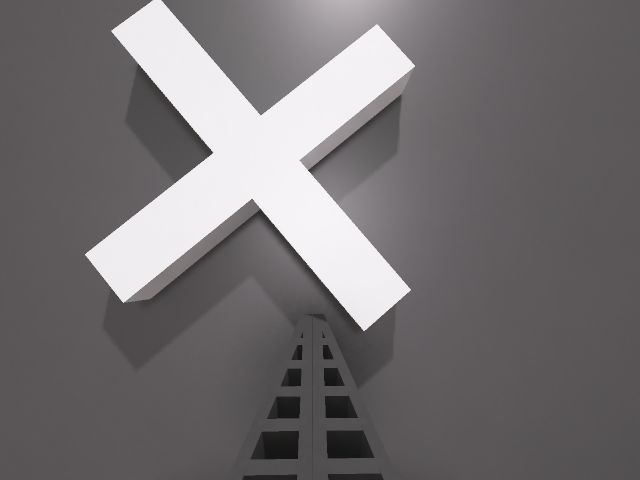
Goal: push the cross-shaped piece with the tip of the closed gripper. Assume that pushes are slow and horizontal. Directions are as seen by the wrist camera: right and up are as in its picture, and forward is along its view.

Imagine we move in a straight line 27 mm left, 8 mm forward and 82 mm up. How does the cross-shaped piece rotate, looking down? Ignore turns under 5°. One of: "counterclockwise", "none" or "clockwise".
none

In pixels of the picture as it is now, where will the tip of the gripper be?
(250, 132)
